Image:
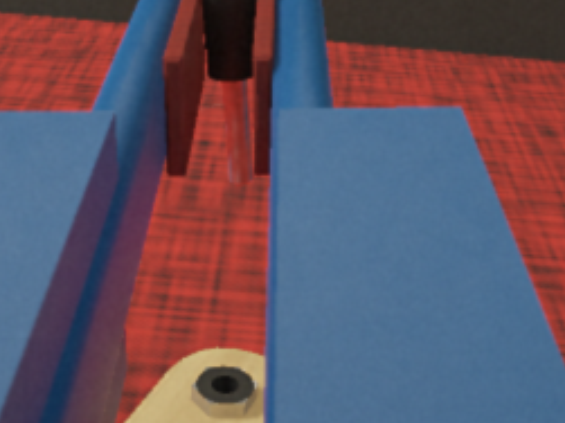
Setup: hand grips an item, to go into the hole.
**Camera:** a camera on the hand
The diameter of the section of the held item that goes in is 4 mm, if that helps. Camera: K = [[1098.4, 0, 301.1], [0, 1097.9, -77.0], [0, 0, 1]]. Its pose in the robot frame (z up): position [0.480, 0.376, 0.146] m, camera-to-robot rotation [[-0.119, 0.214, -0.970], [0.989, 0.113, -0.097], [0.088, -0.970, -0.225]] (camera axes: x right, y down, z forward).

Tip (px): (242, 181)
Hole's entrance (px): (225, 384)
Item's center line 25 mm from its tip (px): (231, 28)
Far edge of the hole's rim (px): (225, 375)
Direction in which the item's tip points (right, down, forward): [0.05, 0.98, 0.21]
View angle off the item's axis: 65°
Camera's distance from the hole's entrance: 19.1 cm
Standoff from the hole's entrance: 33.9 mm
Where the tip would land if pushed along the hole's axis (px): (226, 371)
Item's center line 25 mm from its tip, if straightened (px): (254, 29)
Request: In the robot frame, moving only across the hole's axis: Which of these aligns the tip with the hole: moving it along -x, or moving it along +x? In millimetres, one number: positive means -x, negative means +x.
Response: -3.3
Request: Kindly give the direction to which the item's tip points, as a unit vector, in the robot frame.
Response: [0.00, 0.14, -0.99]
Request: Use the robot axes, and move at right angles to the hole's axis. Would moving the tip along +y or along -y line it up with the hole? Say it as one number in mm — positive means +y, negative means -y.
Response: 0.5
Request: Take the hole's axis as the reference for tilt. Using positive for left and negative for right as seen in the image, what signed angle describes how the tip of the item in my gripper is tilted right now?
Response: -8°
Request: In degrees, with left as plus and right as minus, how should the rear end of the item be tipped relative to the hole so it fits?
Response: -8°
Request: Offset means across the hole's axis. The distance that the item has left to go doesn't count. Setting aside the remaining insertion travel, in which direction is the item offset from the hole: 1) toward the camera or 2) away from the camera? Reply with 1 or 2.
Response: 2
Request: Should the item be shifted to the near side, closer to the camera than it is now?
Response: Yes
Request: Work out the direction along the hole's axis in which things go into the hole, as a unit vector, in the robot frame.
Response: [0.00, 0.00, -1.00]
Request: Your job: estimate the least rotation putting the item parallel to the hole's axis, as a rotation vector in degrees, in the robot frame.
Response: [-8, 0, 0]
